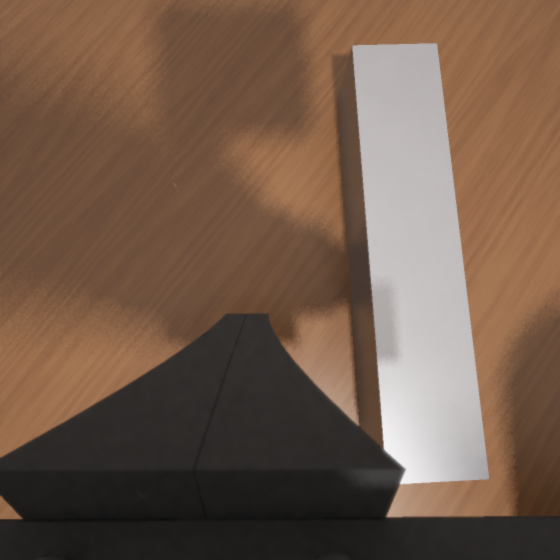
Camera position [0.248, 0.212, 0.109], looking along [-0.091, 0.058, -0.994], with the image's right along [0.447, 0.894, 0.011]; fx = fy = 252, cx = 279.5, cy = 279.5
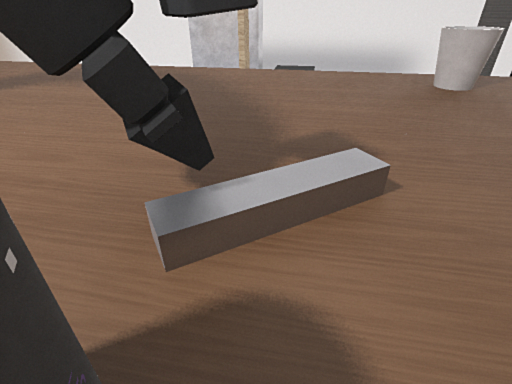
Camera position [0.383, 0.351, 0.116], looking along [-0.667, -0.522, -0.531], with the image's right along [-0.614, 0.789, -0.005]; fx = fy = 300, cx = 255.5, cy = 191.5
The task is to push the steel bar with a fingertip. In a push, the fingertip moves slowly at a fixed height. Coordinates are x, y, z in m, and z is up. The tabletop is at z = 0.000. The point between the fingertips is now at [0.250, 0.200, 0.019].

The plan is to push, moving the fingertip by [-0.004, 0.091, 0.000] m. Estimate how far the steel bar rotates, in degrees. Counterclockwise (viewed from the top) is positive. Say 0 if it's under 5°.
0
